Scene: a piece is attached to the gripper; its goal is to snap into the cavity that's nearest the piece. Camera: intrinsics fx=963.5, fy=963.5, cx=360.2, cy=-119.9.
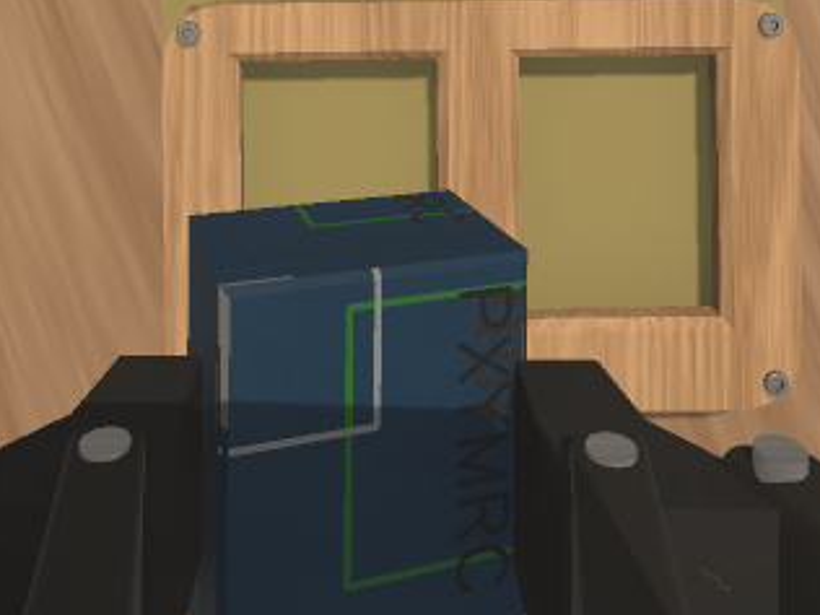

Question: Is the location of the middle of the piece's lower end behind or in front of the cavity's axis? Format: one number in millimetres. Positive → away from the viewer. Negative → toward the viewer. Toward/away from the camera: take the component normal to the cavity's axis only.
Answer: 4.2

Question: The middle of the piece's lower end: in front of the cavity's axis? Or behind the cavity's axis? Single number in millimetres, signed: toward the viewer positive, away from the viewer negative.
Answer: -4.2

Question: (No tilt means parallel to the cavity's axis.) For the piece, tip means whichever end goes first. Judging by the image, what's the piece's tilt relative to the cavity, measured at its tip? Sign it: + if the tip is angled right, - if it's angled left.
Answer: -18°

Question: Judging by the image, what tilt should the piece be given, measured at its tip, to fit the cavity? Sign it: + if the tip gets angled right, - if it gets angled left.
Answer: 18°

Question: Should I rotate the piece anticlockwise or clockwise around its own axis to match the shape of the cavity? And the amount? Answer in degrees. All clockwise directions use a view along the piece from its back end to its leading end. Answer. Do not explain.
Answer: anticlockwise, 1°

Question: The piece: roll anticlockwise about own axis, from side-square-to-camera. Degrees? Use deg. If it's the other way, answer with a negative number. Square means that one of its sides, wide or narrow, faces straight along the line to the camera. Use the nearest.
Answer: -28
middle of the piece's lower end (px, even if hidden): [321, 383]
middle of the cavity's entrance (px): [339, 193]
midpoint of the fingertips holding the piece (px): [357, 461]
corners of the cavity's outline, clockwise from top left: [237, 63], [437, 60], [441, 324], [241, 327]
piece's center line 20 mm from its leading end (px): [370, 472]
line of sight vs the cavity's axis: 18°
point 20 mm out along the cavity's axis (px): [336, 230]
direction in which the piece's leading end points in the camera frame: [-0.31, 0.00, 0.95]
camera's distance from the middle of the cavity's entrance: 19.9 cm
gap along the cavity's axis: 63.5 mm
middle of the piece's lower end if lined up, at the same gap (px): [327, 351]
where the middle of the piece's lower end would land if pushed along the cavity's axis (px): [335, 214]
